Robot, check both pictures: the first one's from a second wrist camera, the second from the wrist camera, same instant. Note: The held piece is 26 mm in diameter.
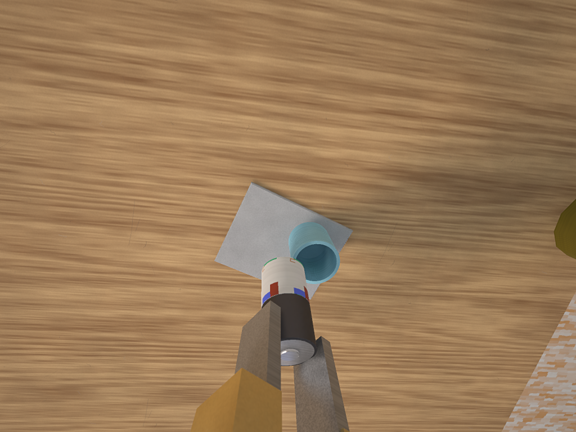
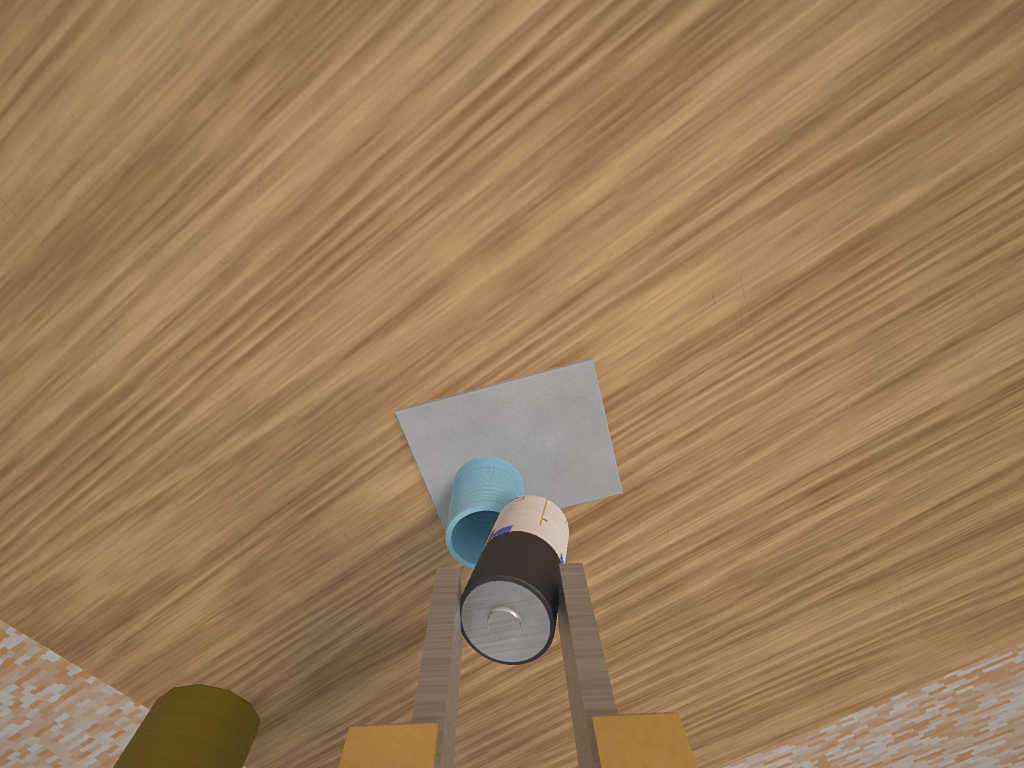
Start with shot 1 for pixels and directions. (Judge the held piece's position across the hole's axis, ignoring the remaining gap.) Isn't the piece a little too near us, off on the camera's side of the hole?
Yes
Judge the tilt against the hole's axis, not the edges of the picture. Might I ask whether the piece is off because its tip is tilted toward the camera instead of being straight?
Yes
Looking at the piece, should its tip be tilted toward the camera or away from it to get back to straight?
away
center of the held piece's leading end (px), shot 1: (282, 271)
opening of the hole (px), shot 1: (316, 263)
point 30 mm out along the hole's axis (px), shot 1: (324, 289)
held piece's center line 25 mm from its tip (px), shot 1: (285, 306)
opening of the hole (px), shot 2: (486, 539)
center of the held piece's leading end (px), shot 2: (532, 528)
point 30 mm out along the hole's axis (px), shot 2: (484, 601)
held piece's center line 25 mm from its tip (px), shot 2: (521, 567)
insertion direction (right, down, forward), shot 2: [-0.03, -0.40, 0.92]
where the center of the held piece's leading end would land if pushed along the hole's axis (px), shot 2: (530, 508)
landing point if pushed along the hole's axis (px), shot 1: (282, 262)
